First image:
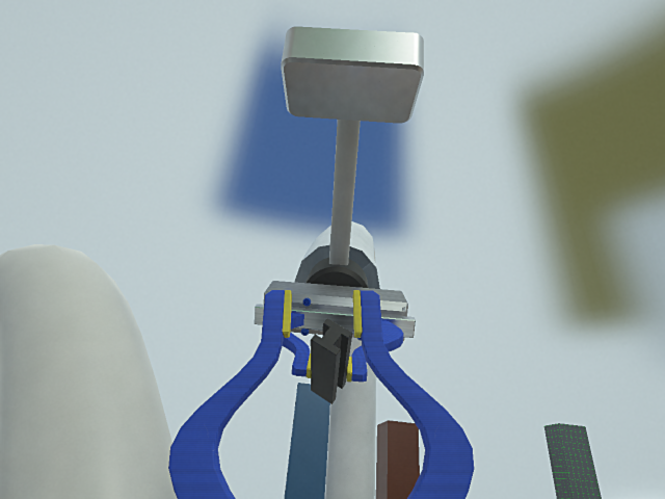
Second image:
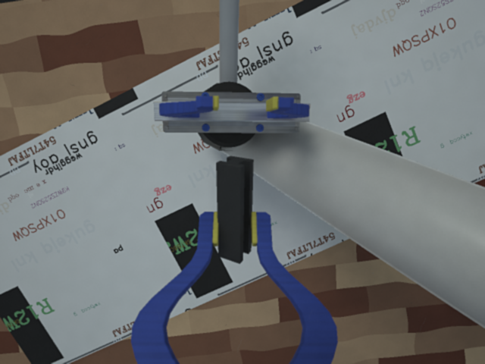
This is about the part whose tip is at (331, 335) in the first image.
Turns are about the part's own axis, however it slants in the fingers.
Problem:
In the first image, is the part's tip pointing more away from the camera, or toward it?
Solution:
Toward
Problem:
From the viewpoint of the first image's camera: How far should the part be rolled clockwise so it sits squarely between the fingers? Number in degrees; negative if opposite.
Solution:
-29
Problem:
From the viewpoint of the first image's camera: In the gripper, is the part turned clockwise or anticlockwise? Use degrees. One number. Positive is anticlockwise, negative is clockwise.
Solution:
-29
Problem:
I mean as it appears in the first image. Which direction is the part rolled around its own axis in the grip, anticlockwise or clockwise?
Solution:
Clockwise
